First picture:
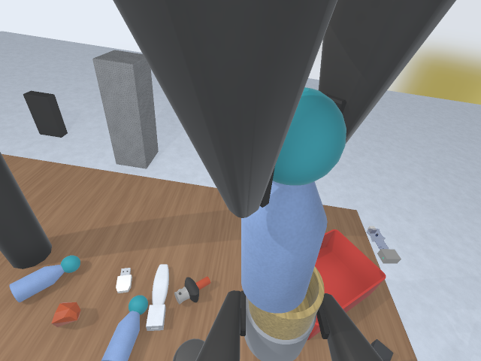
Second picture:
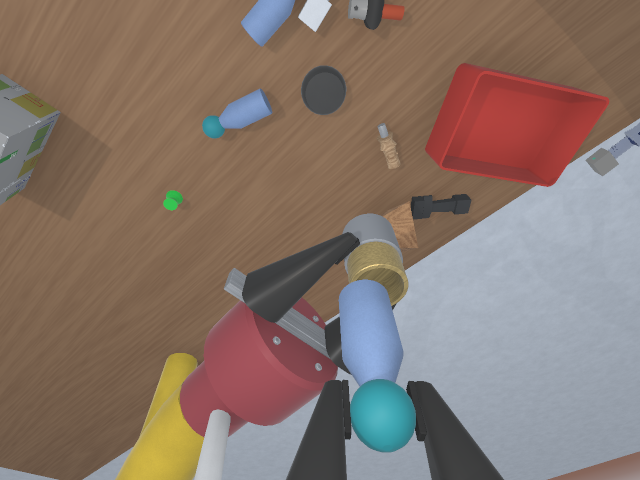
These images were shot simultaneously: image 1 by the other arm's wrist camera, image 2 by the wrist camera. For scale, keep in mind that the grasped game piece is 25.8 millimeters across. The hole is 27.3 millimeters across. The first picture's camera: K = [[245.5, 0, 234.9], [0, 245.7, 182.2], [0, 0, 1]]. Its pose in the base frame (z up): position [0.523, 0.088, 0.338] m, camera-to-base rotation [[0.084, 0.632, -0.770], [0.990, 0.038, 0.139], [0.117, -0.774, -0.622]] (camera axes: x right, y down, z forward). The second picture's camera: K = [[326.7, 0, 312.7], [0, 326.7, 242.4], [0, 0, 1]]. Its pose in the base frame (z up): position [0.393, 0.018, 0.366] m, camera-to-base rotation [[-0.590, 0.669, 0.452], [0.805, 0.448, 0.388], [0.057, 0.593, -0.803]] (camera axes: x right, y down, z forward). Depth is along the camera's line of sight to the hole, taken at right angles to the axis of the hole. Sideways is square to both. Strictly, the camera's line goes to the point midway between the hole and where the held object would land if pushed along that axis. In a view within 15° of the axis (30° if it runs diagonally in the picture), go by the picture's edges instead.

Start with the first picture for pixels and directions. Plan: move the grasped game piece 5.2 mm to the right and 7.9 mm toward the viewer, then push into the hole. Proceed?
Not yet. That move goes the wrong way. Shift the grasped game piece 5.2 mm to the right and 7.9 mm away from the viewer. Then guide it straight in.
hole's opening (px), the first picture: (286, 280)
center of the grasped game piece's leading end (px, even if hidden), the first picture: (273, 280)
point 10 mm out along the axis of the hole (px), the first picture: (290, 267)
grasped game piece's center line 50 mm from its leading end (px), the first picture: (288, 179)
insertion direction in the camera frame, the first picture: [-0.01, 0.78, 0.63]
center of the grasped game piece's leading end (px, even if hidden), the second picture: (363, 298)
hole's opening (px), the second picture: (378, 287)
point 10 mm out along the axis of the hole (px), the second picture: (381, 300)
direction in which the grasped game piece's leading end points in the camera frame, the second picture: [0.03, -0.51, 0.86]
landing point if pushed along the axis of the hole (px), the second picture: (361, 286)
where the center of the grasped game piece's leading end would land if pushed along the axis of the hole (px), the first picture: (270, 292)
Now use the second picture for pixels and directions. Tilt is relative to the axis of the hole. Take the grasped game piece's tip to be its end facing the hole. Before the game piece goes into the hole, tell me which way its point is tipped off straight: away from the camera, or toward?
Away
